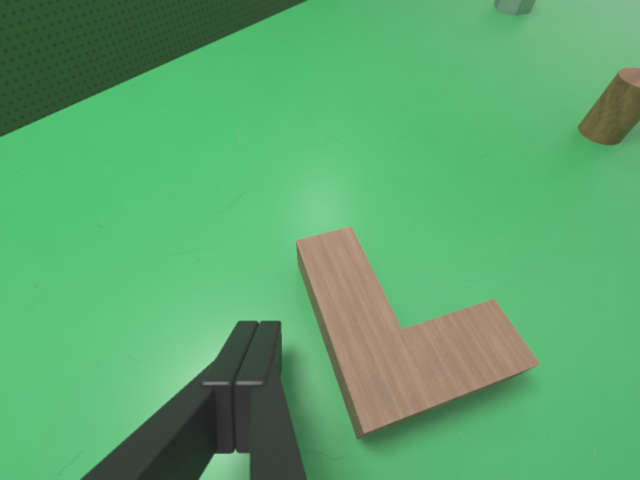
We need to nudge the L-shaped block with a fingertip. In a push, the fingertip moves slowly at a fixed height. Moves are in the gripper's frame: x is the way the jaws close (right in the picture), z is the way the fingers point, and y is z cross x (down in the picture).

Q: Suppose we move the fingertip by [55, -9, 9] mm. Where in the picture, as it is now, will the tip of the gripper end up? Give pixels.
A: [391, 316]

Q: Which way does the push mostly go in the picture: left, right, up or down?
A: right

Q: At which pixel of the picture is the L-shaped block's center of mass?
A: [388, 331]

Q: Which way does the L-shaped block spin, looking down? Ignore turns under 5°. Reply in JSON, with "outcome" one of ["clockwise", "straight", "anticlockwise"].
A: {"outcome": "clockwise"}
